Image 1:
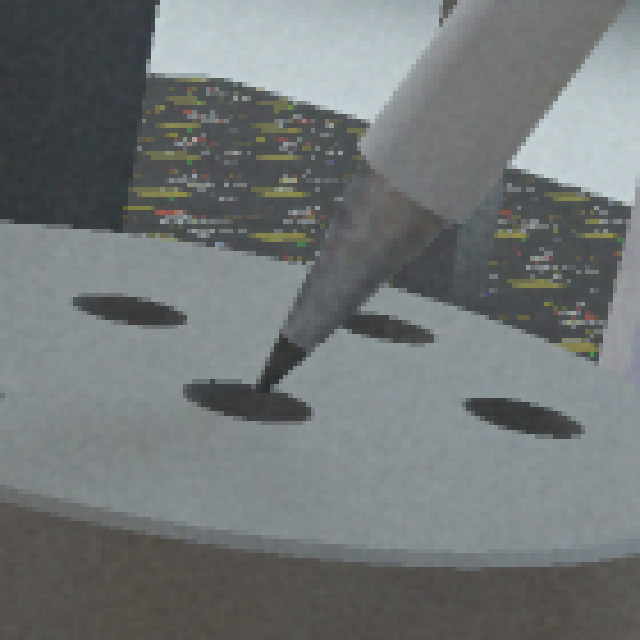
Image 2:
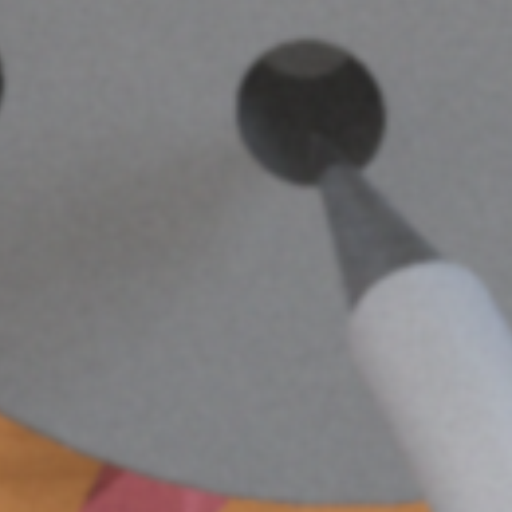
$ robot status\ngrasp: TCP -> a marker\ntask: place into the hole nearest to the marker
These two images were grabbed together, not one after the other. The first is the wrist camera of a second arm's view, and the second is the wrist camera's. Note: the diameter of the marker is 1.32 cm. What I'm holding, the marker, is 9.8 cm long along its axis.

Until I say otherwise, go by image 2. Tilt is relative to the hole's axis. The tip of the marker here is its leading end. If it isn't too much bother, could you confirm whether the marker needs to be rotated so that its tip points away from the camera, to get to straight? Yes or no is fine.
Yes
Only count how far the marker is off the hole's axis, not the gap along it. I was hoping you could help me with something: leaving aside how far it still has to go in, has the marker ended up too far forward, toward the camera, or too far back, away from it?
back
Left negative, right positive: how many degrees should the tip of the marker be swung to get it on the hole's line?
15°
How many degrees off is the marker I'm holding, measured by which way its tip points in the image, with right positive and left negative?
-15°
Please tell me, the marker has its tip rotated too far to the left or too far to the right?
Too far to the left.
